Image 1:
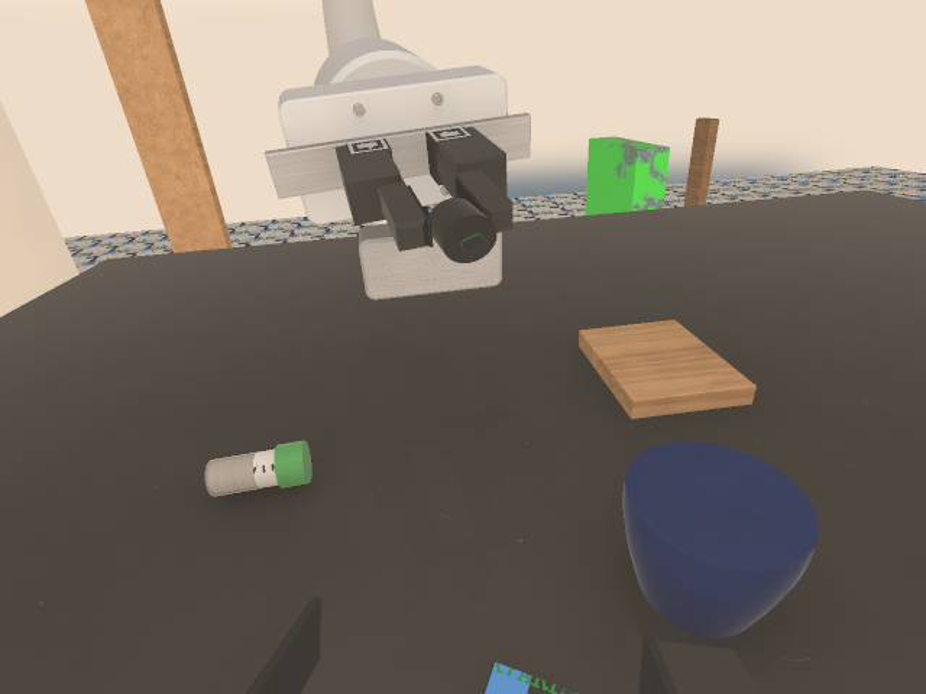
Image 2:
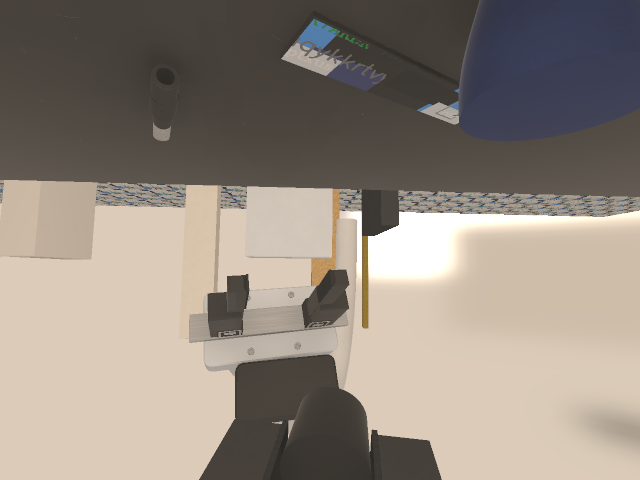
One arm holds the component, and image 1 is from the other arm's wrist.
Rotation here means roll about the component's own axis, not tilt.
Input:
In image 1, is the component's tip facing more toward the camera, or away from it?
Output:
toward

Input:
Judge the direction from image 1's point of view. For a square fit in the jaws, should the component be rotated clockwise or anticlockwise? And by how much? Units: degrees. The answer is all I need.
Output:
clockwise, 12 degrees

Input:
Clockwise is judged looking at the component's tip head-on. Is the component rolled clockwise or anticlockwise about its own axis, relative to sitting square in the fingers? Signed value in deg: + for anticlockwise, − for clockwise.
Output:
12
